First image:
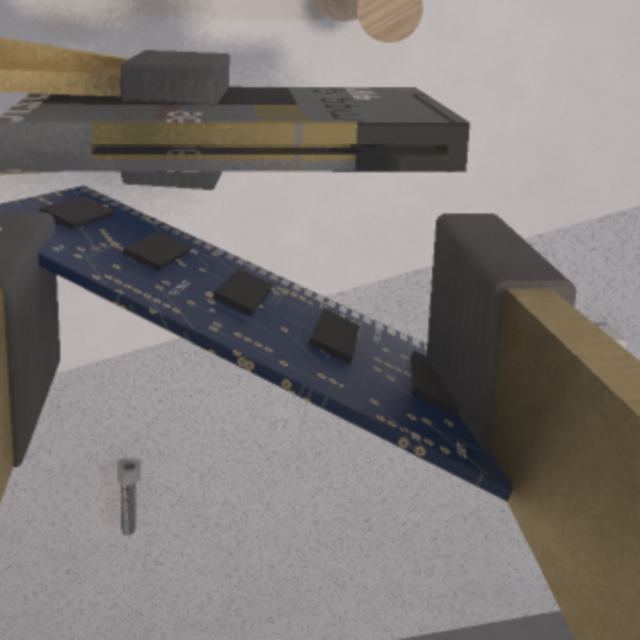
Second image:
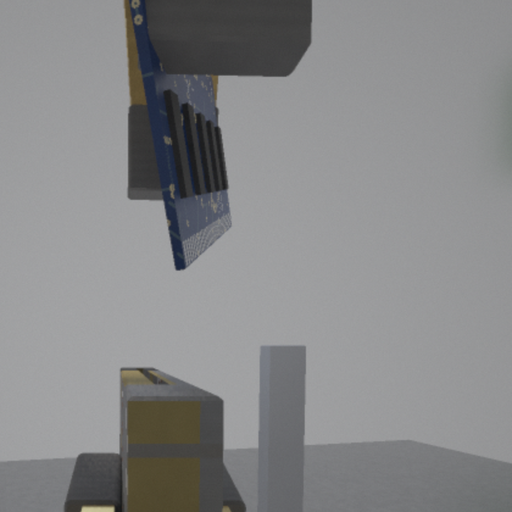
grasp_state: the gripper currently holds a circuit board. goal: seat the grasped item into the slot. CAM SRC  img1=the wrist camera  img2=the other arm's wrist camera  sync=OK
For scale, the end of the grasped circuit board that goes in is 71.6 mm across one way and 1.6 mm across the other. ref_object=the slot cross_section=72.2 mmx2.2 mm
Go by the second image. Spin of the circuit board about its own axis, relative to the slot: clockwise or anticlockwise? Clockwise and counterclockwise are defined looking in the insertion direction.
clockwise
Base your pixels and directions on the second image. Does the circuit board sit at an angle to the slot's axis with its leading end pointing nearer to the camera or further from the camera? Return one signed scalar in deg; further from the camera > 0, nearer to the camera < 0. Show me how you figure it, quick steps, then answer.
If it were straight, the circuit board would be seen about 102° from end-on
It's seen about 85° from end-on
Its back end leans 102 - 85 = 17° nearer to the camera, so its leading end points further from the camera
=> 17
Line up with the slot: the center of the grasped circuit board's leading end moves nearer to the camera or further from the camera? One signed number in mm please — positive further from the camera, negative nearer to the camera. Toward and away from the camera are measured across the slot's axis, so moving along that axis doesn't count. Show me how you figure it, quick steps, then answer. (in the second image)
The second image: leading end at [212, 242], slot at [147, 373]
The first image: leading end at [265, 273], slot at [269, 149]
Let g be the gap along the axis, d the offset away from the second image's camera, and s the offset to the right in the second image
s ≈ 14.0 mm
In the second image it looks 28.3 mm out along the axis: 1.0 g + 0.04 d = 28.3
In the first image it looks -6.6 mm across the axis (right is positive): 0.91 d - 0.42 s = -6.6
Solving: g = 28.3 mm, d = -0.8 mm
=> 0.8
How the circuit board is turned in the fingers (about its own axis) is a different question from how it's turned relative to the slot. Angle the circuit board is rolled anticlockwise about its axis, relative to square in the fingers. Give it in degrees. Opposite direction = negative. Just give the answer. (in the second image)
-22
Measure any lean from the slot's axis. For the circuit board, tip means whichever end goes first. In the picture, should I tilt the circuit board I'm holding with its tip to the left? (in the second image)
Yes
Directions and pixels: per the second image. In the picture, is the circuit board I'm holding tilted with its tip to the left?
No
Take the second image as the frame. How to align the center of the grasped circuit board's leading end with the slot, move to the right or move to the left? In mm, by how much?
14.0 mm left
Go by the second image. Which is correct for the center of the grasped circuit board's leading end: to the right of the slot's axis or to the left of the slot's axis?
right
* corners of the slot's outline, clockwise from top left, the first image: [94, 143], [443, 144], [443, 155], [95, 154]
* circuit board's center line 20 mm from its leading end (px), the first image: [238, 304]
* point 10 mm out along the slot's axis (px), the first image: [273, 163]
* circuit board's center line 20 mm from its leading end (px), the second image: [197, 142]
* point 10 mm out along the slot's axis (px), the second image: [147, 328]
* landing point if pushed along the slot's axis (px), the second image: [211, 374]
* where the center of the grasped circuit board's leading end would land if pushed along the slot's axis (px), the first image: [255, 213]
